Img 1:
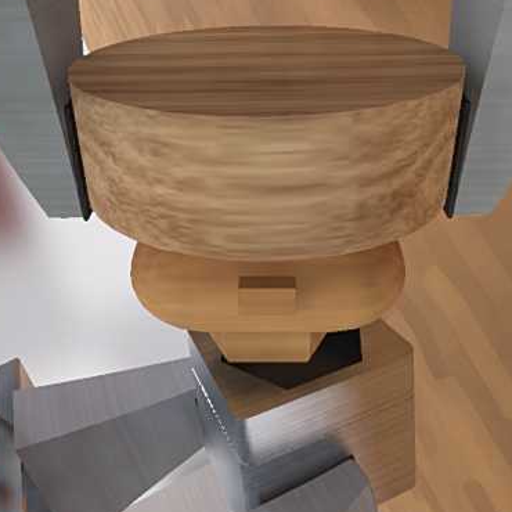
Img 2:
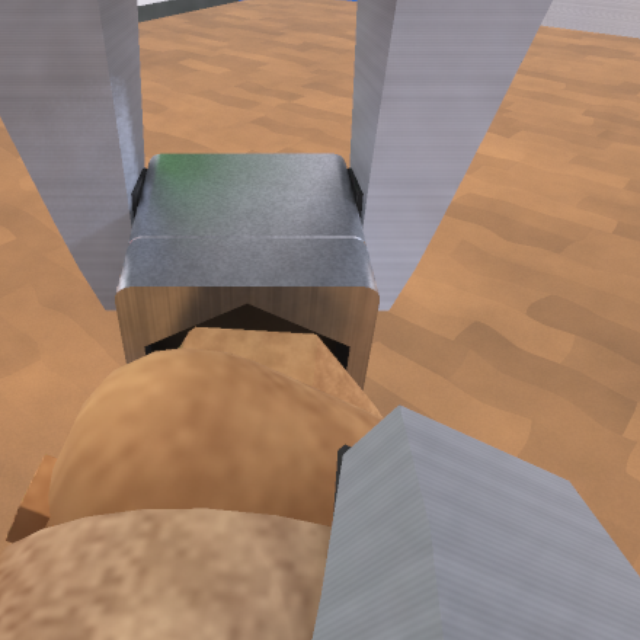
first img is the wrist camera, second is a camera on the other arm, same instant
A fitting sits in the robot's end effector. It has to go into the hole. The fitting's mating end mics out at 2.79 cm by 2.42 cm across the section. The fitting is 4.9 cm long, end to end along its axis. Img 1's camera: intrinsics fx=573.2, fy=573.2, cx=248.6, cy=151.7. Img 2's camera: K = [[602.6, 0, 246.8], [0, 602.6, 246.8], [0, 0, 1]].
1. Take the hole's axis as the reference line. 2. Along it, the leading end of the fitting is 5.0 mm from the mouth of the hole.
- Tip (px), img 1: [267, 314]
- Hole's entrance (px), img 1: [292, 335]
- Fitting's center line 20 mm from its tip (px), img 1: [266, 225]
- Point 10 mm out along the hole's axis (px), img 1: [288, 289]
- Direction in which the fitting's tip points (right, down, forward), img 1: [0.02, 0.89, 0.45]
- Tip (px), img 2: [263, 397]
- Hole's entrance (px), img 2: [247, 385]
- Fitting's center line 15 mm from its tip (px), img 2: [240, 517]
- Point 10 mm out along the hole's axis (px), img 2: [247, 452]
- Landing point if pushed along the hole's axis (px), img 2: [262, 365]
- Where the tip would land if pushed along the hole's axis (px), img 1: [269, 336]
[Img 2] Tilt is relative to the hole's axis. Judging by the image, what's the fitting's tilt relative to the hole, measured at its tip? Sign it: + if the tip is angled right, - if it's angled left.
10.2°
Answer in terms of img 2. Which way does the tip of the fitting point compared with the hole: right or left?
Right
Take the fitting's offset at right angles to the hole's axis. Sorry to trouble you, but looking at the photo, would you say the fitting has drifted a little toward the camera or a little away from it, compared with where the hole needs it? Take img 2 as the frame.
toward
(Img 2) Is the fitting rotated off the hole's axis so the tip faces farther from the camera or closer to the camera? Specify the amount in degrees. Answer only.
0.5° closer
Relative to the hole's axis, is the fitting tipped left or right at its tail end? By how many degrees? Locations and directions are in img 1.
4.4° right
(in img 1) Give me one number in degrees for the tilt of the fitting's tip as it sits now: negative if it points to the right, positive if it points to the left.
+4.4°
